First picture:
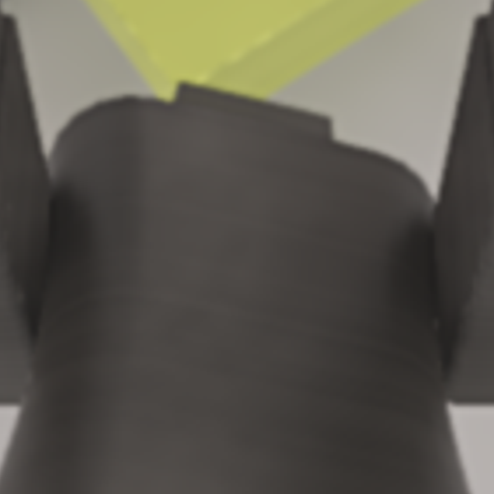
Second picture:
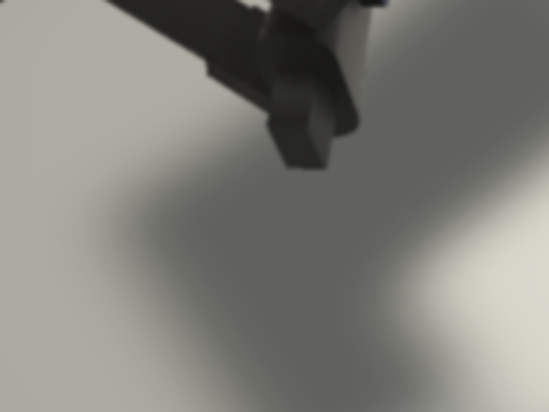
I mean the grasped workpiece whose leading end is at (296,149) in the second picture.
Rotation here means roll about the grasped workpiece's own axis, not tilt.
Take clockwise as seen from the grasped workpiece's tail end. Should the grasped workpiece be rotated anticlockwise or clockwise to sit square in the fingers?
anticlockwise

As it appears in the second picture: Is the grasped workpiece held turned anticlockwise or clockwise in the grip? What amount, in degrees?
anticlockwise, 15°
